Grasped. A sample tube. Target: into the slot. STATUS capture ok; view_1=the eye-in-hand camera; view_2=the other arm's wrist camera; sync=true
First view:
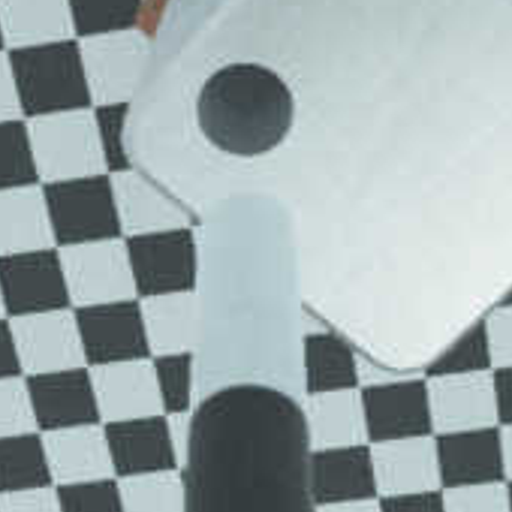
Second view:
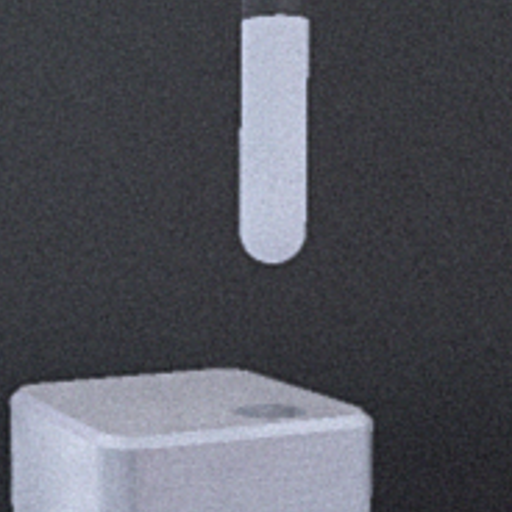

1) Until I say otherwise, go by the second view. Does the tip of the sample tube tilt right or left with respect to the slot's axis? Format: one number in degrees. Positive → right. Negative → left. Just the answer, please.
0
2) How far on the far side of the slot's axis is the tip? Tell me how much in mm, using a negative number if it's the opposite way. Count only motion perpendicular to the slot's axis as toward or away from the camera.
4.9
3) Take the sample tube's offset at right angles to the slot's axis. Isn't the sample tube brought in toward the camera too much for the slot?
No
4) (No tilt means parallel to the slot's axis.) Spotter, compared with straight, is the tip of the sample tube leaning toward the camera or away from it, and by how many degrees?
Toward the camera, 7°
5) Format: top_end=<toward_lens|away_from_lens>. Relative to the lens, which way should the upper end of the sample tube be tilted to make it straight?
top_end=toward_lens
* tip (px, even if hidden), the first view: [247, 216]
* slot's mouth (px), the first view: [245, 110]
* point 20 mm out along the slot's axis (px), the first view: [238, 159]
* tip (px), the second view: [272, 262]
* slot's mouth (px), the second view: [269, 411]
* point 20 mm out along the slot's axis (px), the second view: [270, 304]
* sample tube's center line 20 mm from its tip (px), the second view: [273, 153]
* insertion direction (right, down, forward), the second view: [0.02, 0.98, 0.20]
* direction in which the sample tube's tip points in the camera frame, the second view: [0.00, 1.00, 0.08]
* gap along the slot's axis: 27.3 mm
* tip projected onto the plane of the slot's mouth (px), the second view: [271, 406]
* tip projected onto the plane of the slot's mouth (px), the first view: [255, 142]
